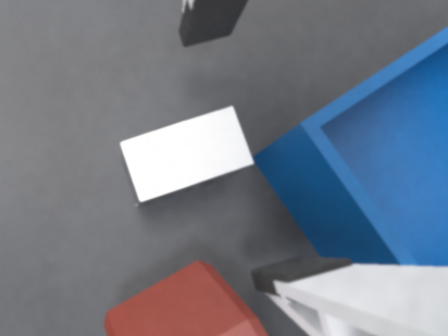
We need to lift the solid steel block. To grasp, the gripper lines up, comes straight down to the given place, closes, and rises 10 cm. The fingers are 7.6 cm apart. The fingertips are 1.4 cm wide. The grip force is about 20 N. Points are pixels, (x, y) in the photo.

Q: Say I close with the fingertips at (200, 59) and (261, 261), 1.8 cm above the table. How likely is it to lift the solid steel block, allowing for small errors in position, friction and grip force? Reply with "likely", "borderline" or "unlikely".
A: likely
